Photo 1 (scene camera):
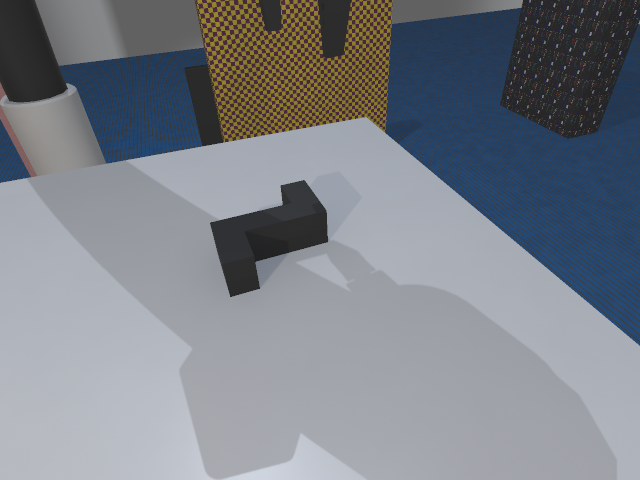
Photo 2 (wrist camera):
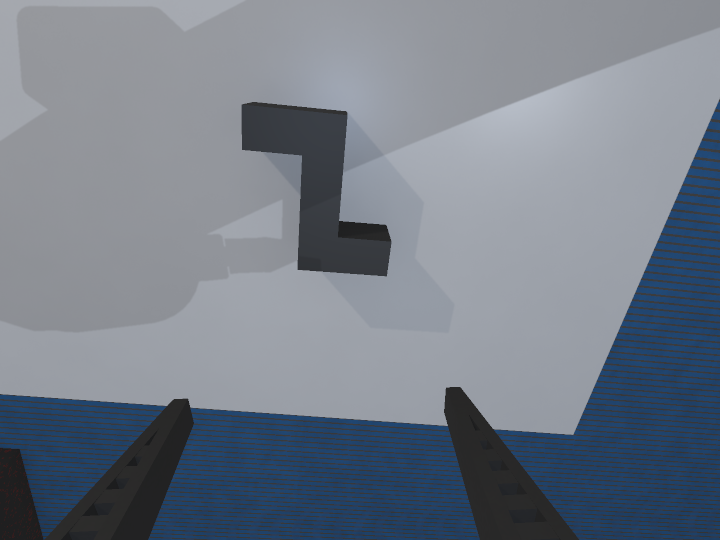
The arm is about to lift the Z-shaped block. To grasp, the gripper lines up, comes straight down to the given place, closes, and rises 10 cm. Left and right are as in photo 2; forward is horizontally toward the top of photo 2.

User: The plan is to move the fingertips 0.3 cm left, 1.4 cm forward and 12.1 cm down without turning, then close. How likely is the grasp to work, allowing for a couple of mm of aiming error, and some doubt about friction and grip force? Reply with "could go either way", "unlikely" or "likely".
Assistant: likely

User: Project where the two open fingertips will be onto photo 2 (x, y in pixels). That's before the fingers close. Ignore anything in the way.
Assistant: (257, 226) and (391, 222)

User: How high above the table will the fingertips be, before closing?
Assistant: 0.9 cm

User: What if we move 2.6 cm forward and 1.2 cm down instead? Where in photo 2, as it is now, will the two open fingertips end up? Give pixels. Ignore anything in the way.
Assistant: (189, 309) and (443, 299)

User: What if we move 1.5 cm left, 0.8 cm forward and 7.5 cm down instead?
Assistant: (209, 274) and (373, 268)

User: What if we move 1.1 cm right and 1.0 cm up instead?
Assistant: (222, 436) and (495, 424)

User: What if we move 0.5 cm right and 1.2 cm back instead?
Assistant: (215, 442) and (458, 431)
